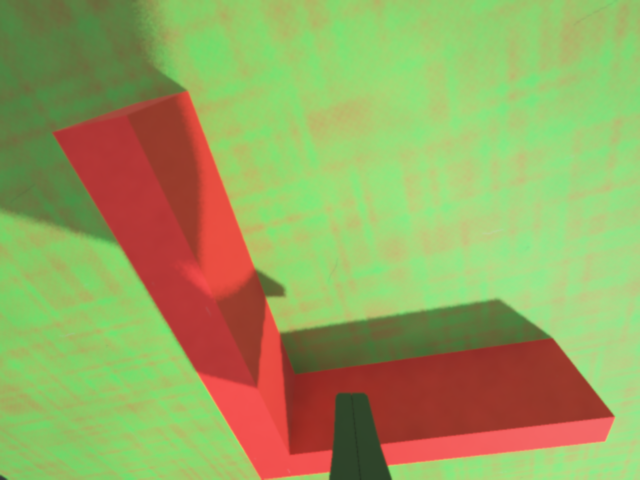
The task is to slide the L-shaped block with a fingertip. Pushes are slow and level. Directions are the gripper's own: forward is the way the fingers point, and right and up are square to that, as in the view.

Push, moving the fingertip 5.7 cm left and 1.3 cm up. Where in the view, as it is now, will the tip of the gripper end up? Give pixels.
(167, 370)

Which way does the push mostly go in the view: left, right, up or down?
left

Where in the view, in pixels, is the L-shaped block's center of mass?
(331, 362)

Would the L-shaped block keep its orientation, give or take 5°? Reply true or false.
true

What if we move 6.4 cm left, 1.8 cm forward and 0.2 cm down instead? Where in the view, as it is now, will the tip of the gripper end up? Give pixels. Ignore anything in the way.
(175, 355)
